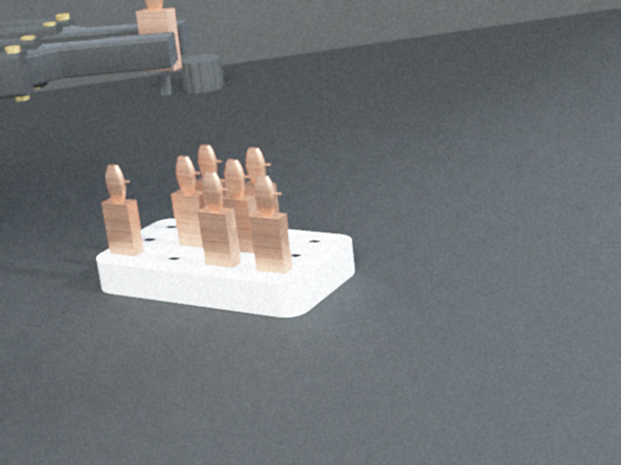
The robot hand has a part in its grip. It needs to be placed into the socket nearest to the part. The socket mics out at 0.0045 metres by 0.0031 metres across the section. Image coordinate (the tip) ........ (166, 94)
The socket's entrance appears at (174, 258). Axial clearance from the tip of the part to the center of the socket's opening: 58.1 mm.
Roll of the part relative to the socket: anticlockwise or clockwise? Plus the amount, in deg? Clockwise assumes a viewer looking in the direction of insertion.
Unclear from this view: probably between 19° clockwise and 20° anticlockwise. A closer look or another angle would help.
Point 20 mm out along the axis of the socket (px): (165, 204)
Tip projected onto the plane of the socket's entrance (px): (190, 257)
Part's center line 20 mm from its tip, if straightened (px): (157, 34)
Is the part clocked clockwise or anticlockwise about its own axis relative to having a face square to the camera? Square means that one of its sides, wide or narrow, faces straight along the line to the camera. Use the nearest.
Clockwise
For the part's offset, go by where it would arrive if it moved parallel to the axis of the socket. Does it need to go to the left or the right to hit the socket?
left
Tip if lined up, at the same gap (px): (148, 95)
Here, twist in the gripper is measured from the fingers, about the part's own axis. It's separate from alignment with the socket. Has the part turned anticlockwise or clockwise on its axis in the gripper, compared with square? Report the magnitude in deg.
Hard to tell from this view: probably between 27° clockwise and 13° anticlockwise. I'd look again from closer, or from another side.
